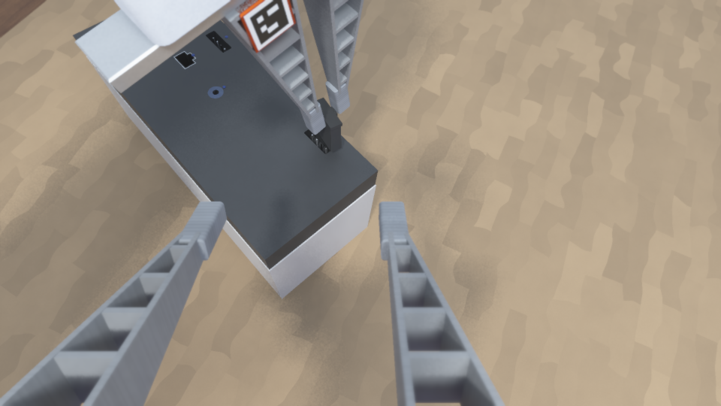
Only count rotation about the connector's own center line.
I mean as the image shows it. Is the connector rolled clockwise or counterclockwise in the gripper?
Clockwise

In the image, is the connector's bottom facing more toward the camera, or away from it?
Away
